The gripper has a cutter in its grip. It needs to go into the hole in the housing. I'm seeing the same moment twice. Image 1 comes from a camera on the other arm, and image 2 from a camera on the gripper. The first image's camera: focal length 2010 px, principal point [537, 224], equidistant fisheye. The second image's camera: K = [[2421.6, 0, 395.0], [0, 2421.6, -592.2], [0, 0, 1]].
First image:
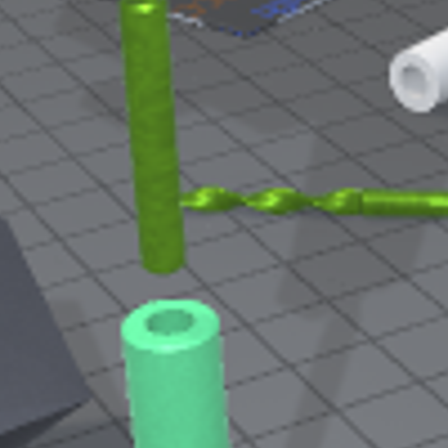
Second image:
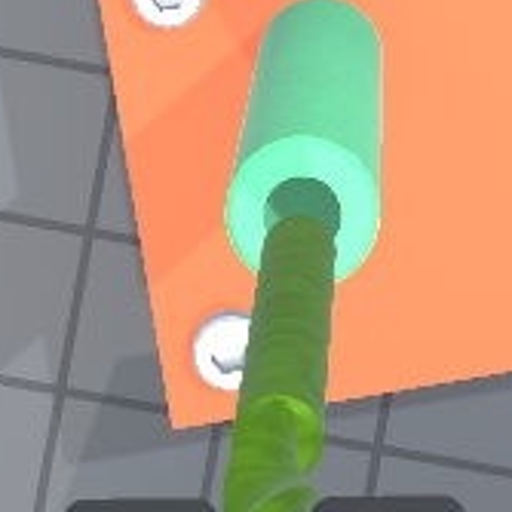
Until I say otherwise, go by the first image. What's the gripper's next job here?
It's lined up and straight, so push it straight in.
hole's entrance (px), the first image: [170, 321]
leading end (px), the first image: [164, 265]
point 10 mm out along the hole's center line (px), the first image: [161, 230]
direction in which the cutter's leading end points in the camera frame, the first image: [-0.01, 0.88, 0.47]
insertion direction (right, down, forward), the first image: [-0.01, 0.88, 0.47]
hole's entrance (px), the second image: [302, 215]
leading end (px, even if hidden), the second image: [299, 250]
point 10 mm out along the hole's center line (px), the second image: [295, 272]
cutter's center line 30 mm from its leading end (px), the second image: [273, 469]
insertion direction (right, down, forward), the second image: [0.00, 0.01, 1.00]
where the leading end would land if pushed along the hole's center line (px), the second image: [303, 215]
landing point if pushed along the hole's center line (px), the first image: [169, 322]
